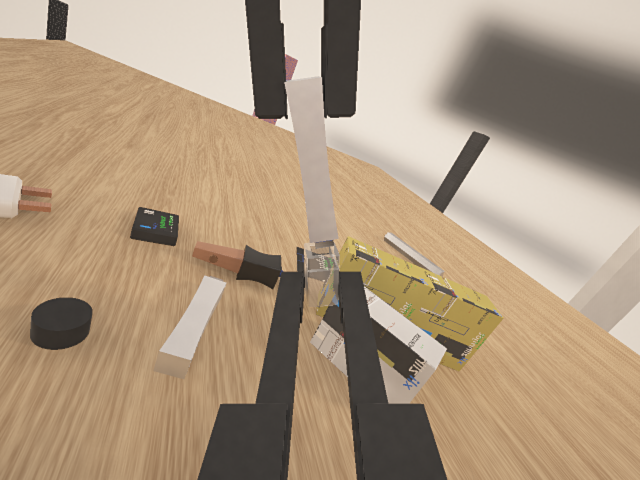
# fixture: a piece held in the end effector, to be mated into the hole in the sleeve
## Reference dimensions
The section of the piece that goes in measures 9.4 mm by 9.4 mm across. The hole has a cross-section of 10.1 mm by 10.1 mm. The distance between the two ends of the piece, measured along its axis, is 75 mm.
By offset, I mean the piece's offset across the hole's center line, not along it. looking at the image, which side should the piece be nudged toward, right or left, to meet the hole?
left
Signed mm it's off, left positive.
-1.4 mm
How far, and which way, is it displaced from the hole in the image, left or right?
1.4 mm right
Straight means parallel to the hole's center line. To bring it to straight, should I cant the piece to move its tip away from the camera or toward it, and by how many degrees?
Tip toward the camera, 2°
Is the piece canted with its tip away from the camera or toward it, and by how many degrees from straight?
Tip away from the camera, 2°
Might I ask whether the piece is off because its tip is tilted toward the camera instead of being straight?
No
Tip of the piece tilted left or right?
Right
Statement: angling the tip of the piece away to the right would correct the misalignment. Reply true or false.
false
